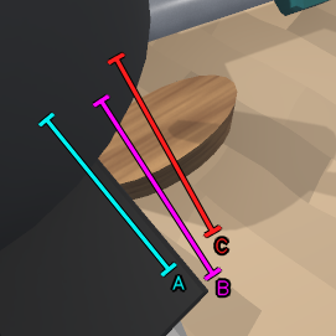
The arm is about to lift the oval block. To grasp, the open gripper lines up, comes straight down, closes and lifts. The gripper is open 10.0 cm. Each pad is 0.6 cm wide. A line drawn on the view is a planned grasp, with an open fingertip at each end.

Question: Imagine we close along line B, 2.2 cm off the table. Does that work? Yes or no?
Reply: Yes
